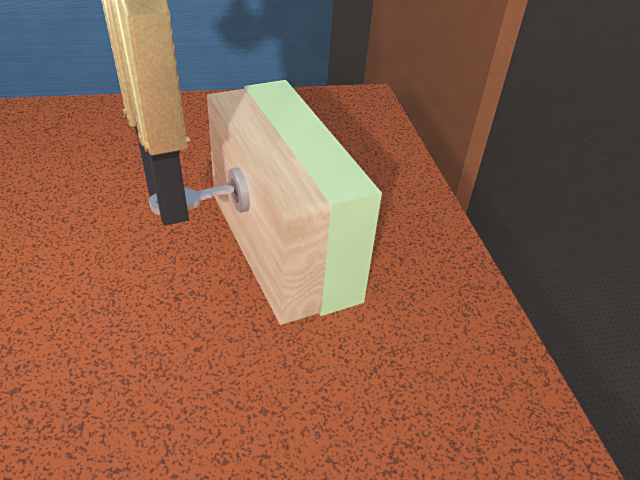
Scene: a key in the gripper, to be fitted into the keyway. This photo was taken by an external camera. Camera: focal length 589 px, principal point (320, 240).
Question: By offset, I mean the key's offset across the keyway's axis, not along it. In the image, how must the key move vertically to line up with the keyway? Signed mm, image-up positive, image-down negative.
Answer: -1.6 mm
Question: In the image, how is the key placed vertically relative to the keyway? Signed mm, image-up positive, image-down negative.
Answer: +1.6 mm
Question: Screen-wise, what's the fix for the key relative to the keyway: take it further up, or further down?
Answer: Take it further down on the screen.
